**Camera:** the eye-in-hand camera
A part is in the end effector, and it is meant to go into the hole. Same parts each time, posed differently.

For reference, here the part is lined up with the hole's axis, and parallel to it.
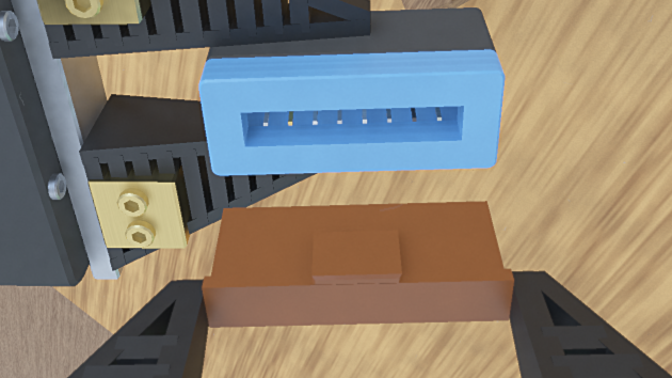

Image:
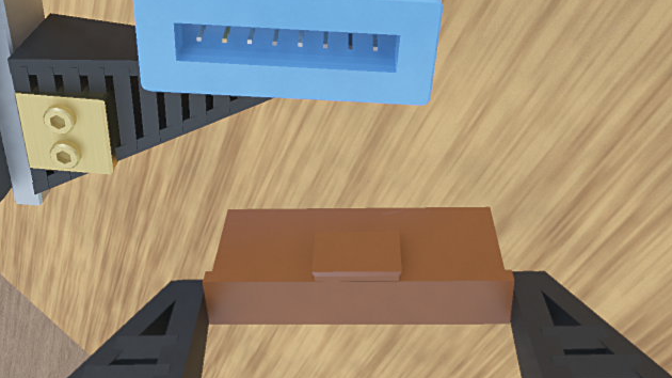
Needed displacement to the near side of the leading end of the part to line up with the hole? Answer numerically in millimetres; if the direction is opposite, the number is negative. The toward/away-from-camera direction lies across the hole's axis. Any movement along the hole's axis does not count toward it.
+13

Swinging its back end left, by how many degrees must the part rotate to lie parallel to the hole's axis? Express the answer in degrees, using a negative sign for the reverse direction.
-1

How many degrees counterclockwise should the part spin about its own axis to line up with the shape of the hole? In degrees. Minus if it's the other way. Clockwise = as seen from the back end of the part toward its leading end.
-5

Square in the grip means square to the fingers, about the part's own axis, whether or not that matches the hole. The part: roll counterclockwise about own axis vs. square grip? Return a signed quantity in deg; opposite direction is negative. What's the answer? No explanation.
0

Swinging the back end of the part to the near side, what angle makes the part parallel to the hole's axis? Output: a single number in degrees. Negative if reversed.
-2

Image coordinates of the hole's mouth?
(286, 48)

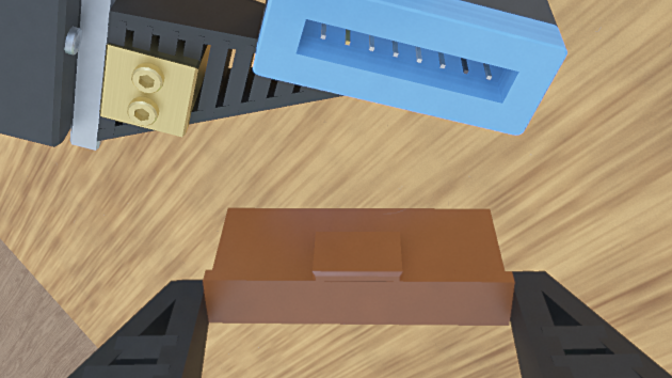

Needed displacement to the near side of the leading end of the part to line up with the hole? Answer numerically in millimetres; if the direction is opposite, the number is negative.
+7

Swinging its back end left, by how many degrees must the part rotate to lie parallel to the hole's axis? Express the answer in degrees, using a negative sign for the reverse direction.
0

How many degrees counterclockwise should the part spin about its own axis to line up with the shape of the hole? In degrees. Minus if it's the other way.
-17

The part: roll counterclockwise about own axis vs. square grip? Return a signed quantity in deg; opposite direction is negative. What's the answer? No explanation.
-1

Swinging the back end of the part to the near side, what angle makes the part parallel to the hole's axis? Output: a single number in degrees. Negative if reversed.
-9

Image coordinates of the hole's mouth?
(408, 62)

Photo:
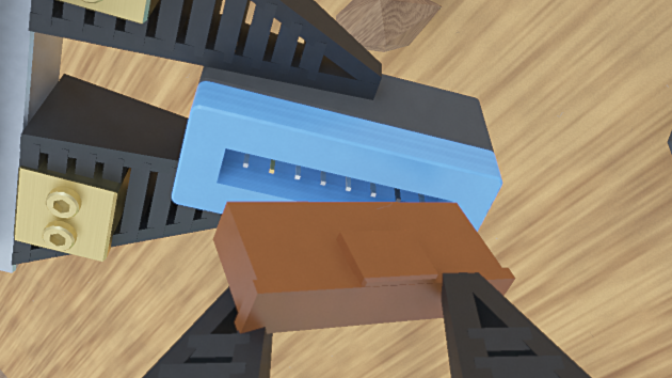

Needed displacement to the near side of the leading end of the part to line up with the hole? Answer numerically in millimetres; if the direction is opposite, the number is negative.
-6

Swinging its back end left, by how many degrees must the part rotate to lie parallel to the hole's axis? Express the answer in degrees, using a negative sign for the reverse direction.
+21

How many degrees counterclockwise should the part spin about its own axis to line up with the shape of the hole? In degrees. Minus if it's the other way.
+4

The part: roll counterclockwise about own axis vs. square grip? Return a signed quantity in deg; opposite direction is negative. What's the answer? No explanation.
-24

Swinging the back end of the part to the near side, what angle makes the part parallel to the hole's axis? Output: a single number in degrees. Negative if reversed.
+7

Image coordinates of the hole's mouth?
(335, 192)

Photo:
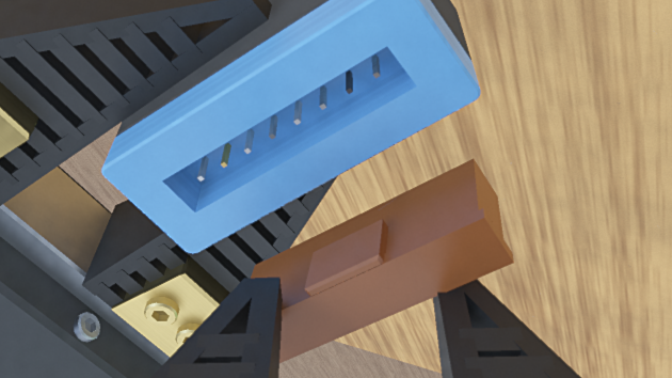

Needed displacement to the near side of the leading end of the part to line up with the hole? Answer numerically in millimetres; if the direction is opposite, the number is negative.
+16

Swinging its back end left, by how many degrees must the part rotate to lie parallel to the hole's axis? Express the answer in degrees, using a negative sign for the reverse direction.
-7

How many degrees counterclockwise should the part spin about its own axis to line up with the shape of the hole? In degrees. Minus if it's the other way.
+1

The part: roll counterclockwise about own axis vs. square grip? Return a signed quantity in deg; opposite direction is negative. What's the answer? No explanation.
+31

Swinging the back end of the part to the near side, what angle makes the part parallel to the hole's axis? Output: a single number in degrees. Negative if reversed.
-8

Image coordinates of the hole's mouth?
(283, 135)
